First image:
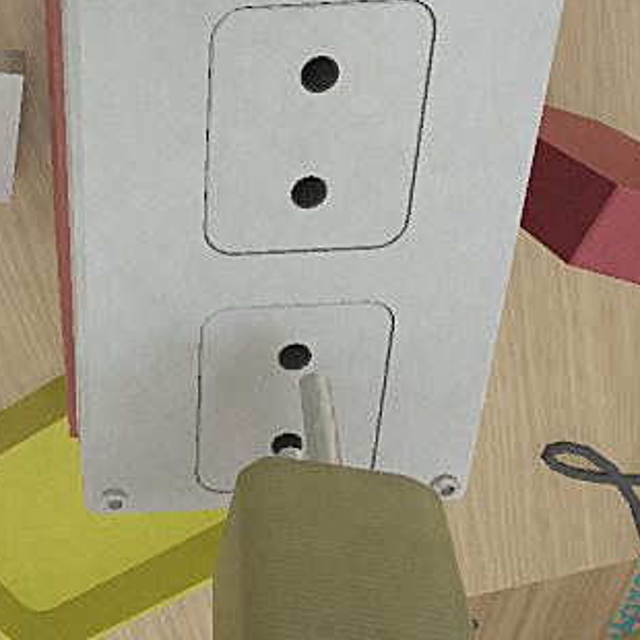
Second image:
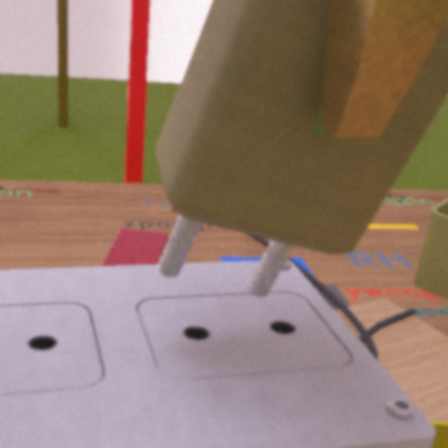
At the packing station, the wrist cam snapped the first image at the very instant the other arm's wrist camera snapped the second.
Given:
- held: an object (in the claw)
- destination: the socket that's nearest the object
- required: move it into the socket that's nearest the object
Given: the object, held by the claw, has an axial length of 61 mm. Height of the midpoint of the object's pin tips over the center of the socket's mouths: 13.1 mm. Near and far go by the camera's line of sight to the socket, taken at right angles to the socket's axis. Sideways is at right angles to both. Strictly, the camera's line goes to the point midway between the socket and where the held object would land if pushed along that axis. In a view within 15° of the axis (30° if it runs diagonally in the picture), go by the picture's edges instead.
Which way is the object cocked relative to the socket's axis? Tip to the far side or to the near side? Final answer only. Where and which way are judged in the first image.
Near side
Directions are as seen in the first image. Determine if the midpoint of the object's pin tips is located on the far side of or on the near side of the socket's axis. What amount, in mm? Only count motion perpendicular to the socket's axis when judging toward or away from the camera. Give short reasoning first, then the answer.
The first image: tip at (302,418), socket at (290,402)
The second image: tip at (212,282), socket at (240,330)
Let g be the gap along the axis, d the offset away from the first image's camera, and s the offset to the right in the first image
s ≈ 0.6 mm
In the first image it looks 2.7 mm out along the axis: 0.68 g + 0.73 d = 2.7
In the second image it looks -6.4 mm across the axis (right is positive): 0.71 d - 0.7 s = -6.4
Solving: g = 13.0 mm, d = -8.4 mm
=> 8.4 mm to the near side
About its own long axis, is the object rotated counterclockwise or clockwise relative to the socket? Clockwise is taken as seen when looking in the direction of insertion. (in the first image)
Clockwise
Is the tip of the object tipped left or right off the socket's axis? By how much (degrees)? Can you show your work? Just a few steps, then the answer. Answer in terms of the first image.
Tip at (302,418)
30 mm back along its center line: (324,625)
If it were straight, that would be at (383,592)
The difference has a component of 69.0 px left
At about 8.3 px/mm, that's 69.0 / 8.3 = 8.3 mm
Its tail end leans asin(8.3 / 30) = 16° that way, so its tip points right
=> 16° right
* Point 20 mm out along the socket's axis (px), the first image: (332,491)
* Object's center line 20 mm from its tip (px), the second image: (254,196)
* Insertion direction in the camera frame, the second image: [-0.08, 0.89, 0.44]
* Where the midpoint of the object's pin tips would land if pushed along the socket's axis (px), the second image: (207,339)
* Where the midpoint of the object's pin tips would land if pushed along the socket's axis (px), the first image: (277,365)
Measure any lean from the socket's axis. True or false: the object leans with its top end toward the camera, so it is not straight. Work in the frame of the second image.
True
